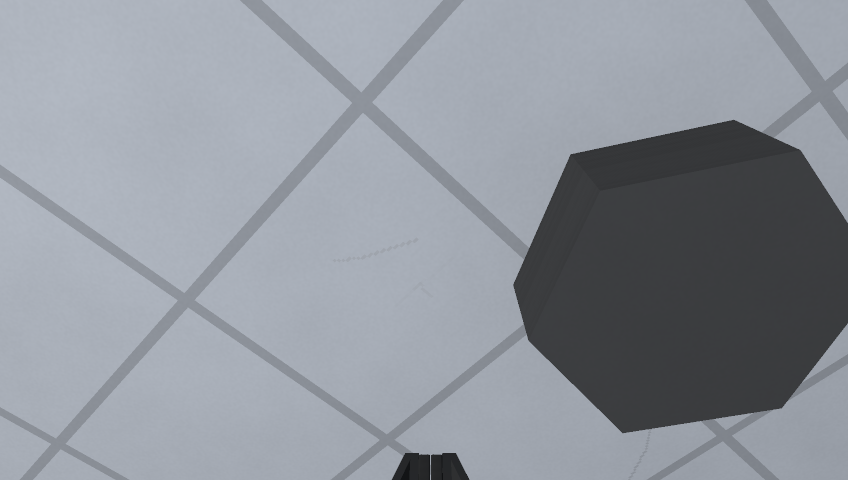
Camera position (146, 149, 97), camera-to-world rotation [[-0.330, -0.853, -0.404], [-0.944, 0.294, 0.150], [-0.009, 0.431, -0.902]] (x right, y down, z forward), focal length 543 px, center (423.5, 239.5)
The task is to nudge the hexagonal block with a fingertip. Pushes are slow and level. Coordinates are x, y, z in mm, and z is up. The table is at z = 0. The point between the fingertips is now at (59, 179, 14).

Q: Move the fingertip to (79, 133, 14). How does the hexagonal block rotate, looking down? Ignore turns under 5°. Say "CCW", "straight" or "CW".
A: straight
